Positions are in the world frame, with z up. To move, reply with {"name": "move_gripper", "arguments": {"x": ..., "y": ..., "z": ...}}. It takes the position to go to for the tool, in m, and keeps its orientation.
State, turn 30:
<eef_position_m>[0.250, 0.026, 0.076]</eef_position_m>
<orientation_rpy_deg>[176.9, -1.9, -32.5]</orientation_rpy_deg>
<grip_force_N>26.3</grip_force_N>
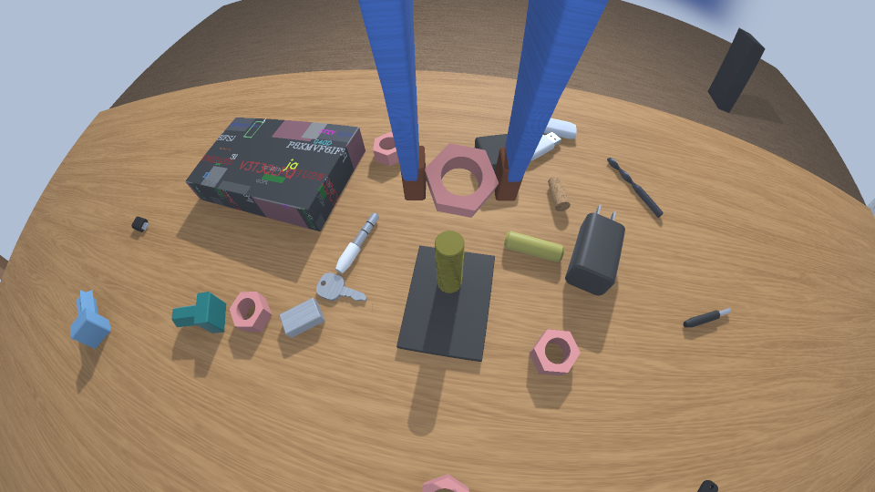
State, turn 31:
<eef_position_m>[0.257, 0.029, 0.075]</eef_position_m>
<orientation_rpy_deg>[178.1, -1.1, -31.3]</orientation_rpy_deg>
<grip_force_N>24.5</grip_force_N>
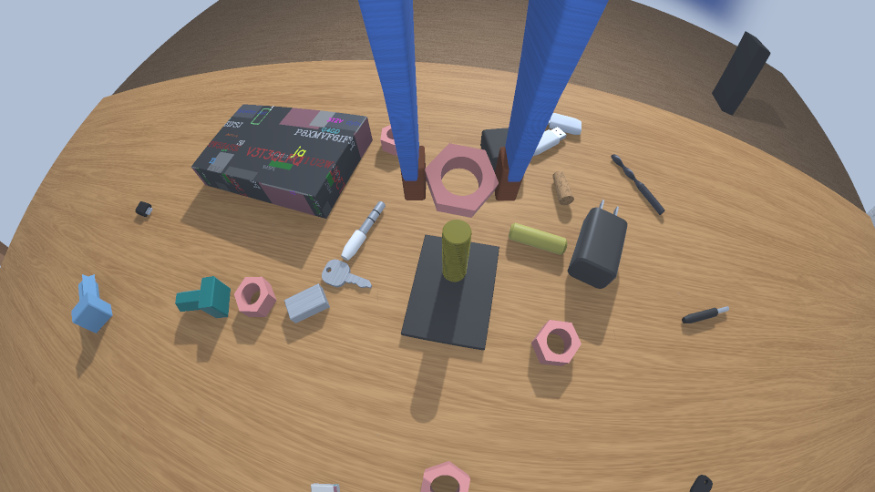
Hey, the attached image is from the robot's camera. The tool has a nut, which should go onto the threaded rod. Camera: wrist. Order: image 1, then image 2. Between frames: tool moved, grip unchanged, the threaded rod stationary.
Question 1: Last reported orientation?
[178.1, -1.1, -31.3]
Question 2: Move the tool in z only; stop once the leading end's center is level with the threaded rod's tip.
{"name": "move_gripper", "arguments": {"x": 0.257, "y": 0.029, "z": 0.037}}
